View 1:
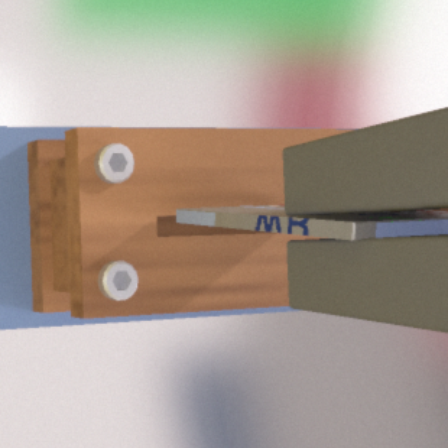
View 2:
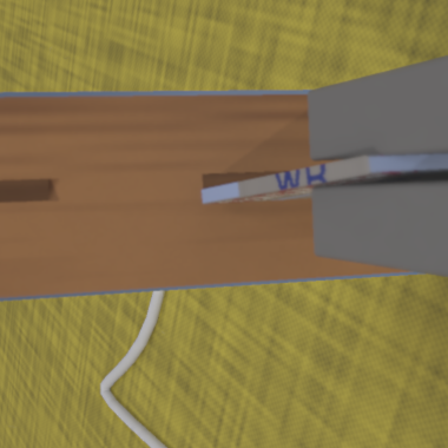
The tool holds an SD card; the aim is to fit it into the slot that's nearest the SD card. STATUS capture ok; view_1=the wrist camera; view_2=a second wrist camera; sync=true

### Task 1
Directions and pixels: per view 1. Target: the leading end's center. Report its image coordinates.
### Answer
(241, 212)
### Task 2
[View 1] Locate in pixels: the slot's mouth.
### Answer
(226, 224)
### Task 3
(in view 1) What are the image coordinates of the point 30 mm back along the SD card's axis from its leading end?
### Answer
(420, 226)
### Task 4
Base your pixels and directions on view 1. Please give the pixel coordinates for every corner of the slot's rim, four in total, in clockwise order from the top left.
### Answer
(156, 215), (293, 212), (293, 232), (157, 237)
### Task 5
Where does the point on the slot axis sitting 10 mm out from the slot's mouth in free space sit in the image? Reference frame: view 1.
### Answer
(274, 221)
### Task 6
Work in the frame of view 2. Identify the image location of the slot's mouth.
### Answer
(275, 181)
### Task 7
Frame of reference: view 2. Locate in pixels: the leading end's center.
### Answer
(272, 193)
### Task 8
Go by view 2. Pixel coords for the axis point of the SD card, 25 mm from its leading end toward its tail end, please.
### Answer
(408, 169)
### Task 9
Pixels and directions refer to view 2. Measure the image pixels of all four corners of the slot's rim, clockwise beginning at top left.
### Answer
(202, 173), (346, 169), (346, 189), (202, 195)
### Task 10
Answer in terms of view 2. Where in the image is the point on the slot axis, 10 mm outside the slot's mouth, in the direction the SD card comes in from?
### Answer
(323, 180)
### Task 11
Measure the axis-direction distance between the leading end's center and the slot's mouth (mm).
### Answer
1 mm
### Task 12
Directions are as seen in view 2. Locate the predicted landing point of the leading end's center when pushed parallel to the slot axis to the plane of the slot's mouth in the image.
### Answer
(266, 193)
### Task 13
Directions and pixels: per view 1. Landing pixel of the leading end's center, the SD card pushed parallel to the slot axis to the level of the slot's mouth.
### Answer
(235, 213)
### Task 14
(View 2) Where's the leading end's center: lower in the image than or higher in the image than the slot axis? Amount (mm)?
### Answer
Lower, 2 mm
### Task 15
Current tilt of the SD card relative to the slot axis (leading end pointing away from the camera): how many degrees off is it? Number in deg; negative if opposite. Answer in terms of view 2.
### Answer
0
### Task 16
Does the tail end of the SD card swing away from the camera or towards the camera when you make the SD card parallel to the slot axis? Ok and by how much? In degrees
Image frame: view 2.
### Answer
0°
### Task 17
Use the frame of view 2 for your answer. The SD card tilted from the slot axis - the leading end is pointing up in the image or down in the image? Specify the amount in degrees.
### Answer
Down, 6°
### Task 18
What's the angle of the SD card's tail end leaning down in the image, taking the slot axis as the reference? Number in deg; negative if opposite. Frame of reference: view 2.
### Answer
-6
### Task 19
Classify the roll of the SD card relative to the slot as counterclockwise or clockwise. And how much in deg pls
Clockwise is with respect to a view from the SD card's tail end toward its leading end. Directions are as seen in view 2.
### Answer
Counterclockwise, 1°
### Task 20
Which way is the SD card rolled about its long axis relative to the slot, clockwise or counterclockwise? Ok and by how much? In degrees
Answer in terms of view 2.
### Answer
Counterclockwise, 1°
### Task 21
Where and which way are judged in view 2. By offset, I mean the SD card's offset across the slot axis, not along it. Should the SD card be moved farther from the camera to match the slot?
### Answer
Yes
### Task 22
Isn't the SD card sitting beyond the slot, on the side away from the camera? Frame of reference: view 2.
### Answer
No
